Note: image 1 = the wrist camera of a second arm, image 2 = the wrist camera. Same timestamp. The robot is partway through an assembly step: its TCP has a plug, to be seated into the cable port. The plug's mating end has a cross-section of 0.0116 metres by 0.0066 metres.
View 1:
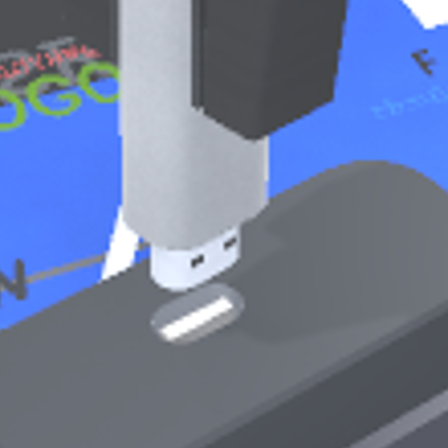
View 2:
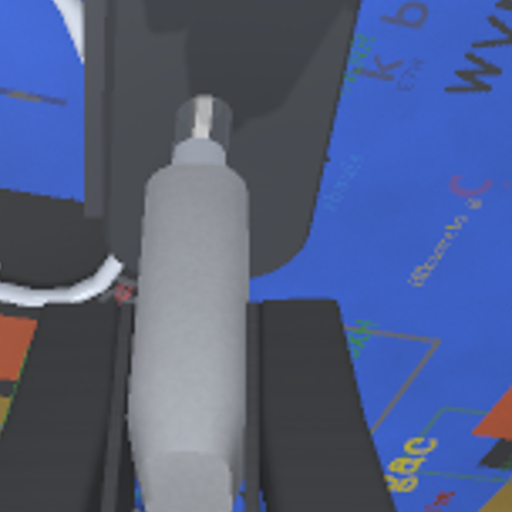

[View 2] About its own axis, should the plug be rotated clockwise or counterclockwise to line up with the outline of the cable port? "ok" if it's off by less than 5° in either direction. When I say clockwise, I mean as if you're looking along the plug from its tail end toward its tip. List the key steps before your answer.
Across its tip, its midline runs from [174, 172] to [226, 172]
Matched to the cable port, that would run from [174, 170] to [226, 174]
So it's rolled about 7° counterclockwise
So: Clockwise
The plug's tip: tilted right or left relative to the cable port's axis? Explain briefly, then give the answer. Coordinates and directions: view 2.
Tip at [200, 172]
30 mm back along its center line: [192, 356]
If it were straight, that would be at [216, 368]
The difference has a component of 22.6 px left
At about 9.16 px/mm, that's 22.6 / 9.16 = 2.5 mm
Its tail end leans asin(2.5 / 30) = 5° that way, so its tip points right
So: Right
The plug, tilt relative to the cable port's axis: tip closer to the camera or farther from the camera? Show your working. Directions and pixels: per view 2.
Tip at [200, 172]
30 mm back along its center line: [192, 356]
If it were straight, that would be at [216, 368]
The difference has a component of 13.1 px closer to the camera
At about 5.33 px/mm, that's 13.1 / 5.33 = 2.5 mm
Its tail end leans asin(2.5 / 30) = 5° that way, so its tip points farther from the camera
So: Farther
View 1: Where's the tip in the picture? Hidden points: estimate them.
[194, 265]
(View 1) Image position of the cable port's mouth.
[197, 313]
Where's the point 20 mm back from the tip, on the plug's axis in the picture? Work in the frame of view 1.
[196, 122]
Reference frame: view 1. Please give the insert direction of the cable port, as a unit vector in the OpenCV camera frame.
[-0.05, 0.81, 0.58]
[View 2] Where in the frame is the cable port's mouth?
[202, 131]
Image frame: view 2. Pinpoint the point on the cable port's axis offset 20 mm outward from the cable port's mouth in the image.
[212, 249]
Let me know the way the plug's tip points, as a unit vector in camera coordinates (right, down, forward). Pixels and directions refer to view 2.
[0.00, -0.75, 0.66]
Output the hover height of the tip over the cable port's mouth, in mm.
7.3 mm
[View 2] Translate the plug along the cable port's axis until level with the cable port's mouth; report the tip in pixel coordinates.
[197, 131]
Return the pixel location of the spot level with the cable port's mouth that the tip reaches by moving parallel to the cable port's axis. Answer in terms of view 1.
[194, 309]
